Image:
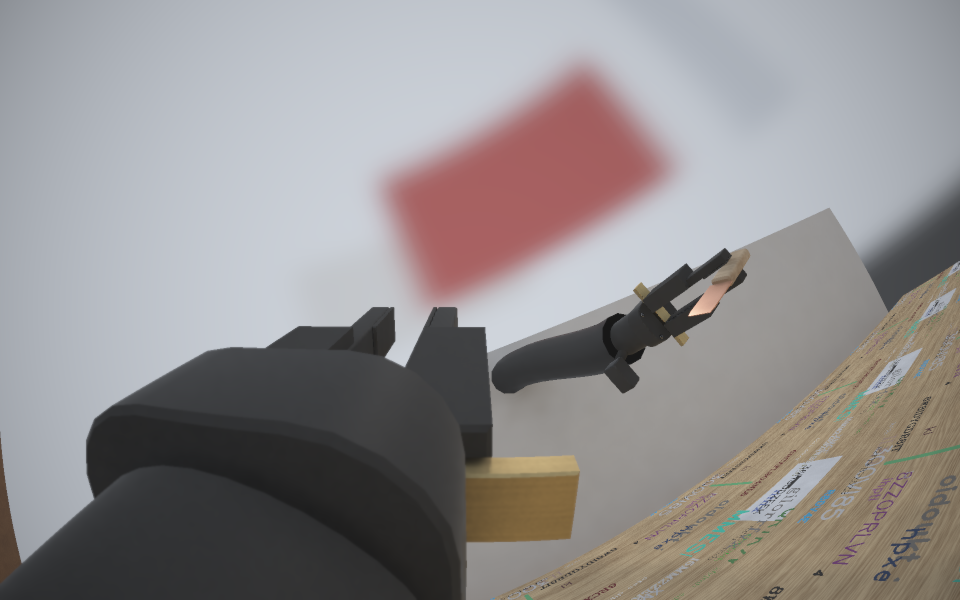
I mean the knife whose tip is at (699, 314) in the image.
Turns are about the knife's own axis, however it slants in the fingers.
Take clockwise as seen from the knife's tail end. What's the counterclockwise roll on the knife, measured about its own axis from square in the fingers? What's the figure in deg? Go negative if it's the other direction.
16.8

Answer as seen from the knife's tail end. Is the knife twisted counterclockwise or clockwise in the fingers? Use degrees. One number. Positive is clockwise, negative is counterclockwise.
-16.8

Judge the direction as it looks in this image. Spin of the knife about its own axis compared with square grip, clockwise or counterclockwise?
clockwise
